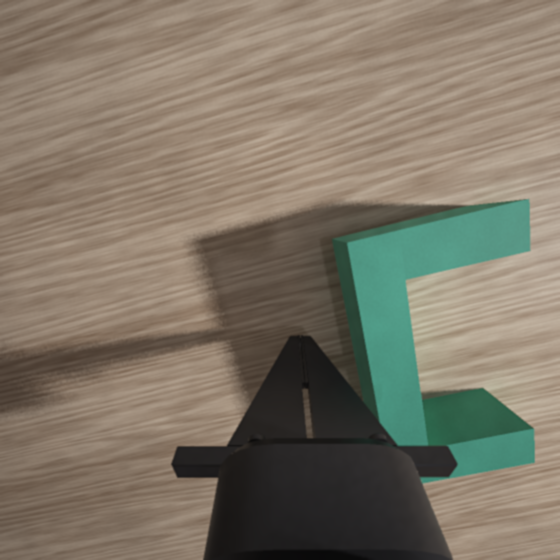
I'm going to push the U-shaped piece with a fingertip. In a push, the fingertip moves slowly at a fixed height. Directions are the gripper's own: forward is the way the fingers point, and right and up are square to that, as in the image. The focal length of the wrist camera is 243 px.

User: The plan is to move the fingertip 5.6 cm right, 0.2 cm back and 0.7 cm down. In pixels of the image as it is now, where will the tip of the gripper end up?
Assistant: (404, 349)

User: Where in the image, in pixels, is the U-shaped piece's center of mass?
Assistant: (412, 352)

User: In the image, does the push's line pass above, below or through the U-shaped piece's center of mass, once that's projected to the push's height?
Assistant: Through it

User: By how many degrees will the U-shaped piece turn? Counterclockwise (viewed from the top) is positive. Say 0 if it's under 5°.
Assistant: 0
